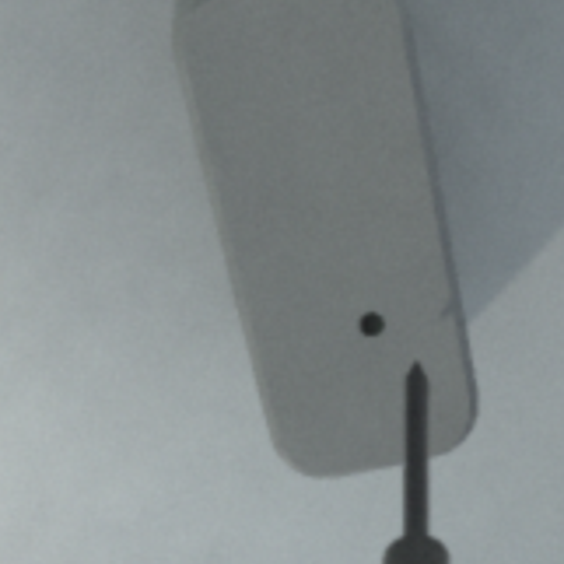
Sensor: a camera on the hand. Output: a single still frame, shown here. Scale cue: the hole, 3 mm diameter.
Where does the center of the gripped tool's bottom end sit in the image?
[416, 361]
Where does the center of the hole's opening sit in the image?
[371, 324]
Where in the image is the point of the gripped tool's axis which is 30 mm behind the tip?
[416, 527]
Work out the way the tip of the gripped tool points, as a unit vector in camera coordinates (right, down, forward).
[0.00, -0.67, 0.74]
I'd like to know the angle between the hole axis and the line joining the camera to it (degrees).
23°
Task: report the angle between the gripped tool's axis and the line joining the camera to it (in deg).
33°
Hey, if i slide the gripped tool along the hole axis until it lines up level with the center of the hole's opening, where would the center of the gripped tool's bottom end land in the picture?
[413, 348]
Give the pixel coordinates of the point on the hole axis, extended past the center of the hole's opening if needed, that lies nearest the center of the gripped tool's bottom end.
[374, 337]
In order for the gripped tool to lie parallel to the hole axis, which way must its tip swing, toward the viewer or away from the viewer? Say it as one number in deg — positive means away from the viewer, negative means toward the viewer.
8
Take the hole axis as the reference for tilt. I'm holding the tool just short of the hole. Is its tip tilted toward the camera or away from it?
Toward the camera.
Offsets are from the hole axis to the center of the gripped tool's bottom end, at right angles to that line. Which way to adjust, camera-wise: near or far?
Near.
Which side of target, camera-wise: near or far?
Far.
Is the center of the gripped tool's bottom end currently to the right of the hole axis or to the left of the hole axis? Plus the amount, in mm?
Right, 4 mm
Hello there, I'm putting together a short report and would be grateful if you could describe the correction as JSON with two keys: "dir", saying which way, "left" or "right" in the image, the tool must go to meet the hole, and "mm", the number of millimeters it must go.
{"dir": "left", "mm": 4}
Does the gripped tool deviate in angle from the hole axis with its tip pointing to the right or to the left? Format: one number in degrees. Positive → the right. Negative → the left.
7
